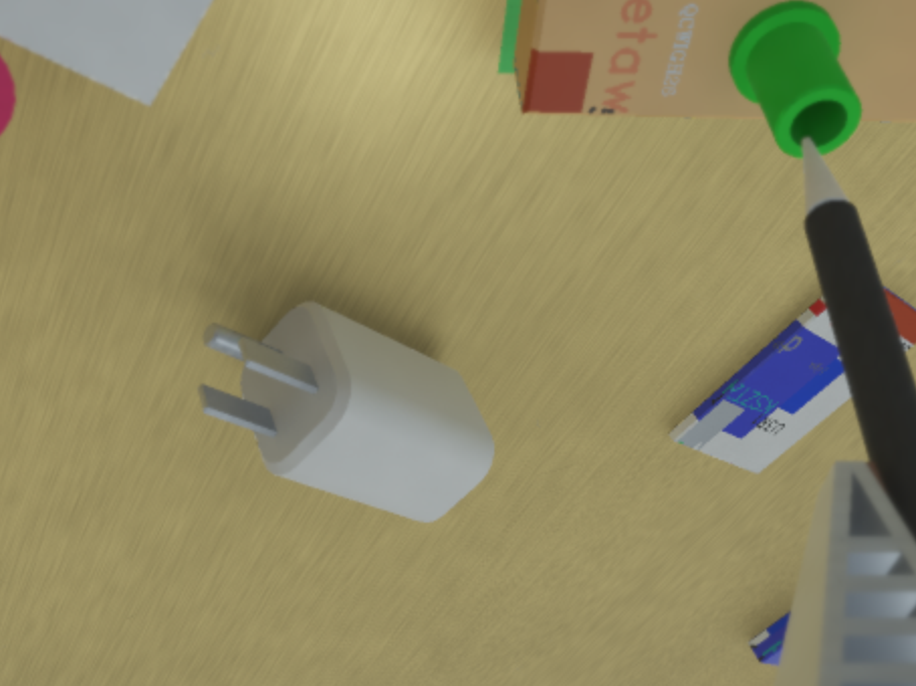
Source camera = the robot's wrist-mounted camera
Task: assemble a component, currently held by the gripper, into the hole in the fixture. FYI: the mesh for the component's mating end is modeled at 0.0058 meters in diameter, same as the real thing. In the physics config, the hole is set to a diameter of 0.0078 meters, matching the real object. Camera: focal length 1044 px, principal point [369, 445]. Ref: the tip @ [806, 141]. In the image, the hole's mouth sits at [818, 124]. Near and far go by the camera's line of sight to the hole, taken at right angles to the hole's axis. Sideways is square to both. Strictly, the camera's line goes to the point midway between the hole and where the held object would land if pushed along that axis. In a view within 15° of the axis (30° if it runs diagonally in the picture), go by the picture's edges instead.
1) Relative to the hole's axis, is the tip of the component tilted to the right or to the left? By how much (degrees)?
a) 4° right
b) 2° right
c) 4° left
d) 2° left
a
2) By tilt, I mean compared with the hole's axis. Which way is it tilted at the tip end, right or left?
right
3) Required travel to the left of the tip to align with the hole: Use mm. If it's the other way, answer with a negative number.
-2.3
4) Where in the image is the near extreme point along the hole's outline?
[809, 104]
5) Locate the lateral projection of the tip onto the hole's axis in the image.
[823, 134]
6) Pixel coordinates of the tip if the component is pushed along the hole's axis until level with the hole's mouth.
[801, 131]
